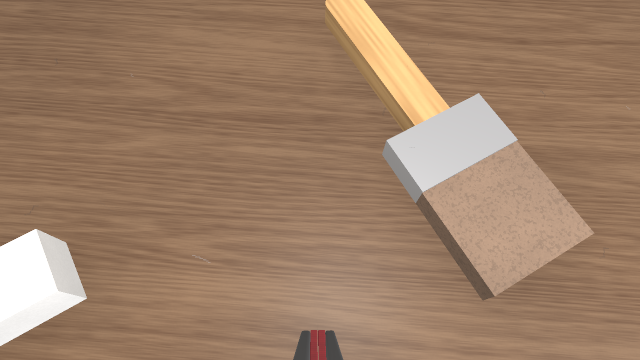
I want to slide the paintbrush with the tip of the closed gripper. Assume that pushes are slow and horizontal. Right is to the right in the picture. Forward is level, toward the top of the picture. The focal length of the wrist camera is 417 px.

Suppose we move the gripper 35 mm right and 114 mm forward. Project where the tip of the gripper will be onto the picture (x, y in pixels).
(395, 77)

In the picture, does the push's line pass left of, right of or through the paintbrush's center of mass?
Left of it

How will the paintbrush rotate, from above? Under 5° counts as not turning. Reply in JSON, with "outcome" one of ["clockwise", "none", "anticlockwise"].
{"outcome": "clockwise"}
